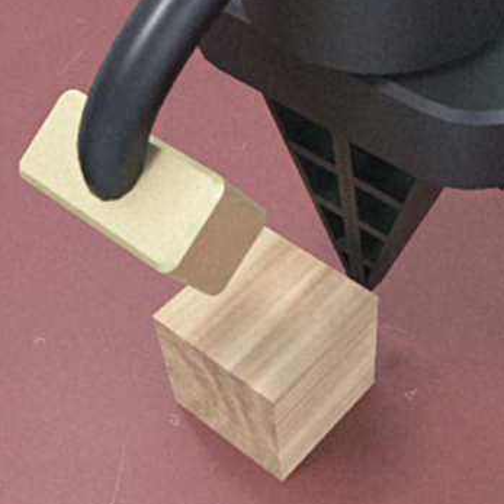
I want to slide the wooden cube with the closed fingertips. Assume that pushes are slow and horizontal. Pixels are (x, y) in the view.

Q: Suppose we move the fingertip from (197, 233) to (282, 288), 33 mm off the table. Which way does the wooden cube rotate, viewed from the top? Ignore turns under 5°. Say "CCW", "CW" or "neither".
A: CW
